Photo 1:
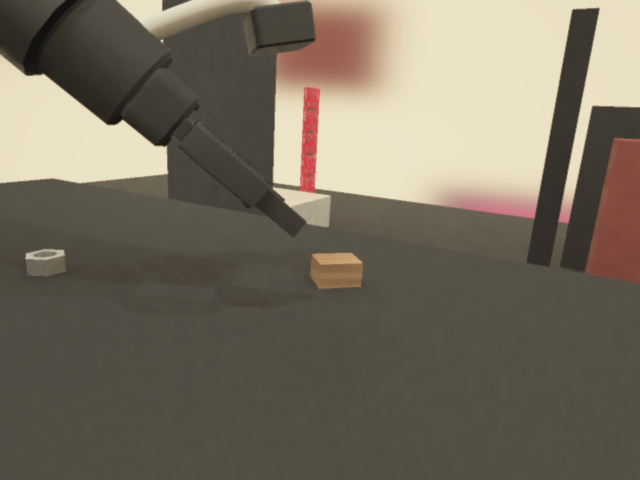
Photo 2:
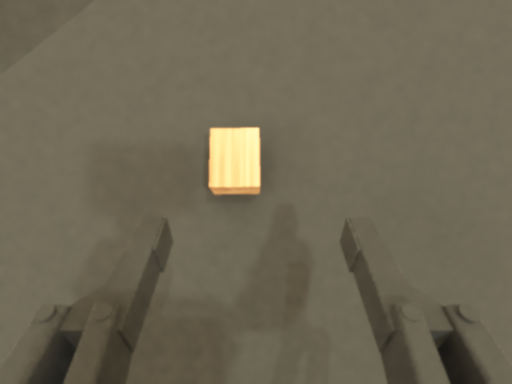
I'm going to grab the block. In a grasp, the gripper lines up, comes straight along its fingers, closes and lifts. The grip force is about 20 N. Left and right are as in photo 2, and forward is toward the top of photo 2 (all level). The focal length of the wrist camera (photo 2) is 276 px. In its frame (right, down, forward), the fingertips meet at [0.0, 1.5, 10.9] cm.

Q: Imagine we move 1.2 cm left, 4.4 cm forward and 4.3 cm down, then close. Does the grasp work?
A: Yes.

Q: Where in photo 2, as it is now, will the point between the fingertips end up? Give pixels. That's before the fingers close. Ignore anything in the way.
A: [236, 158]
